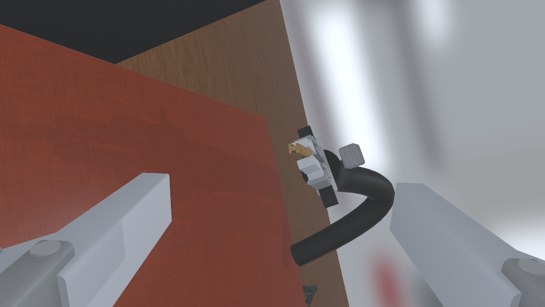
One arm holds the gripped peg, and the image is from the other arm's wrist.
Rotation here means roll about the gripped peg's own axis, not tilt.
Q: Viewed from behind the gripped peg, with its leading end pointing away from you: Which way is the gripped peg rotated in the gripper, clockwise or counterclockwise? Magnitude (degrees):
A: counterclockwise, 15 degrees
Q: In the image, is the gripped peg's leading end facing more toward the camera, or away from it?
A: toward
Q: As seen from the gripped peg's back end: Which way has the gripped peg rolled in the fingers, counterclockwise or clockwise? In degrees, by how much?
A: counterclockwise, 15 degrees
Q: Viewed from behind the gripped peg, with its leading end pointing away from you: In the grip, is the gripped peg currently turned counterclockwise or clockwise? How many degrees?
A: counterclockwise, 15 degrees
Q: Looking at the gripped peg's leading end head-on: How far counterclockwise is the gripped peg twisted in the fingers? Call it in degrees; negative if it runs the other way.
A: -15
